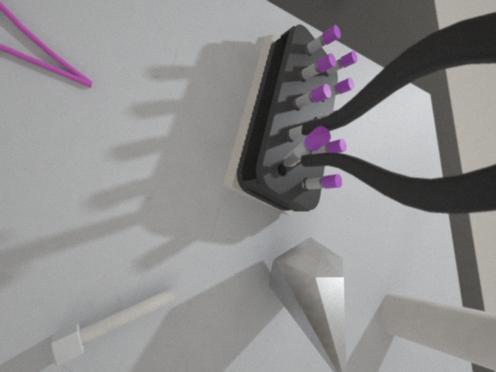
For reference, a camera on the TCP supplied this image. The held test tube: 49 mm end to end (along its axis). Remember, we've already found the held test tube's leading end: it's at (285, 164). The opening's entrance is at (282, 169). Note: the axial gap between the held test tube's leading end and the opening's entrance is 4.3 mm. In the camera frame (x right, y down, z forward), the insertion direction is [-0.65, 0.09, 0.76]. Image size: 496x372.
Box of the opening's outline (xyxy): [278, 163, 286, 175]
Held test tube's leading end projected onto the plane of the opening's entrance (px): (280, 165)
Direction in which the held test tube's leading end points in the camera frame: [-0.24, 0.22, 0.95]

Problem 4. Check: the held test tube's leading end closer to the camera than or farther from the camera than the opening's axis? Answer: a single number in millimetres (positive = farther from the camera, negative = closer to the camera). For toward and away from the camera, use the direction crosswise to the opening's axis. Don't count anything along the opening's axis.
-1.3
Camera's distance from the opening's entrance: 17.8 cm
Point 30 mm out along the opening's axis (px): (318, 162)
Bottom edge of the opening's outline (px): (284, 175)
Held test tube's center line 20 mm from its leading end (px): (297, 154)

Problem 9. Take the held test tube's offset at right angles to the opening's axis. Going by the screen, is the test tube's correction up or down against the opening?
The correction is down on the screen.

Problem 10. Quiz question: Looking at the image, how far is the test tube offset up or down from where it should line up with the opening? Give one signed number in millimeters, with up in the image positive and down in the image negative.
+3.3 mm
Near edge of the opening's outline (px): (278, 170)
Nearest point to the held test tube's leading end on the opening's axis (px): (287, 168)

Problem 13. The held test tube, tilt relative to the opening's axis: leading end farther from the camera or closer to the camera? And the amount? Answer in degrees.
24.0° farther

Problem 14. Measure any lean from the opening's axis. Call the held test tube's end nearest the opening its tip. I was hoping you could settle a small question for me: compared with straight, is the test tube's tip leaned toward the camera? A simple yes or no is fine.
No
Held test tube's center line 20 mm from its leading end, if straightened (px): (309, 159)
